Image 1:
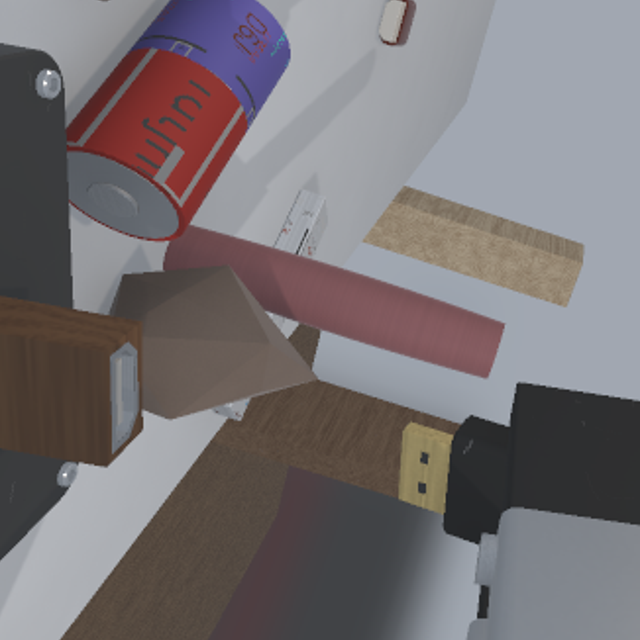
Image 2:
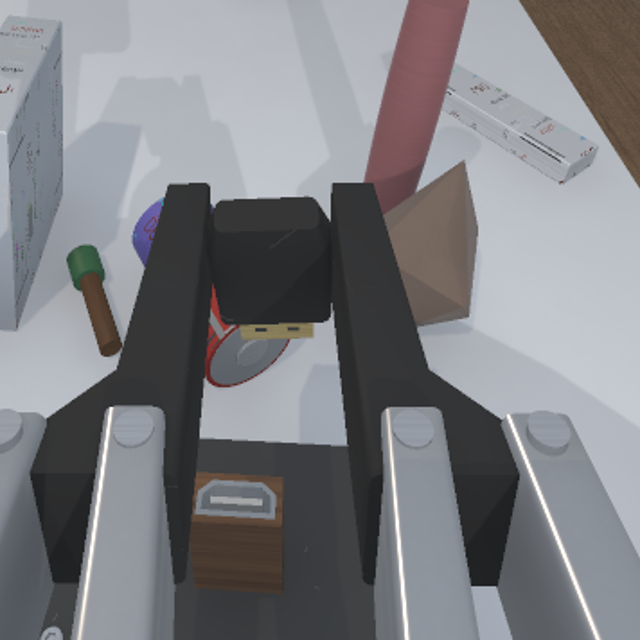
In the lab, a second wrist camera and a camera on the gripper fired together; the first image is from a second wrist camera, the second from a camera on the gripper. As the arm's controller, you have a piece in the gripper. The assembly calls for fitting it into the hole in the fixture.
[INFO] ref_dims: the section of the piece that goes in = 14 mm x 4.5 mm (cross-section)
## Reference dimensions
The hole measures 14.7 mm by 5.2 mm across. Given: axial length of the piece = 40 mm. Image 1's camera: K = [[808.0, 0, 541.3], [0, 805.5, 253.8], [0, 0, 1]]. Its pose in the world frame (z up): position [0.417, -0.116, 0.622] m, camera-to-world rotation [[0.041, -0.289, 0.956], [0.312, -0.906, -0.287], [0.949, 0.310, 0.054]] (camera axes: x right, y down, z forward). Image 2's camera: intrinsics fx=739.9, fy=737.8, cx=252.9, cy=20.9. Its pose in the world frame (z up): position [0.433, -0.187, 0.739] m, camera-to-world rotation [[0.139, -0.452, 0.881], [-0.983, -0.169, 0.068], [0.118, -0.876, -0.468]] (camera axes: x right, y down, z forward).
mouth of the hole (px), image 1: (124, 393)
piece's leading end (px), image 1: (406, 457)
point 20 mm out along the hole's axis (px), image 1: (254, 417)
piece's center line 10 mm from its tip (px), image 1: (461, 475)
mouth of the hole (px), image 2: (236, 498)
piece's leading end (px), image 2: (277, 328)
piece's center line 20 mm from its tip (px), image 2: (272, 276)
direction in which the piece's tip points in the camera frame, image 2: [0.07, 0.74, 0.67]
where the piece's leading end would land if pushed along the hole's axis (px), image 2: (279, 459)
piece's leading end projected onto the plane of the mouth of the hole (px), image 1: (155, 412)
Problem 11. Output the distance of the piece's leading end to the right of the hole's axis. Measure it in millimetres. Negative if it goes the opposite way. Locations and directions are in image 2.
+9.8
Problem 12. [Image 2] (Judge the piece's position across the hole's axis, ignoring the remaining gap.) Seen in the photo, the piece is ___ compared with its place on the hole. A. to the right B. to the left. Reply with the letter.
A
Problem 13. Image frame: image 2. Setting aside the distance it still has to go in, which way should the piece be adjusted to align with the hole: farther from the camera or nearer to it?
Nearer
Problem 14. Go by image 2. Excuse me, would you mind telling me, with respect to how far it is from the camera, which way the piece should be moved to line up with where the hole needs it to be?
Nearer the camera
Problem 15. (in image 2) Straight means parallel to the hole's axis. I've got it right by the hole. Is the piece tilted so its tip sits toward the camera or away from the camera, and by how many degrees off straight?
Tip away from the camera, 14°
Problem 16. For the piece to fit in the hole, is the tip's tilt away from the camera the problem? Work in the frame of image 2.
Yes
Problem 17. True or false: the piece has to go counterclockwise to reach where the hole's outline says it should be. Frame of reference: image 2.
False.
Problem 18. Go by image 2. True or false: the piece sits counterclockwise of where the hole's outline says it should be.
True.
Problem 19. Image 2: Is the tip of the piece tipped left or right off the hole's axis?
right
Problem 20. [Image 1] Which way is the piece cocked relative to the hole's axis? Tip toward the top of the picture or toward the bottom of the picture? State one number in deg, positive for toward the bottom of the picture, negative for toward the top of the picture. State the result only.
-7
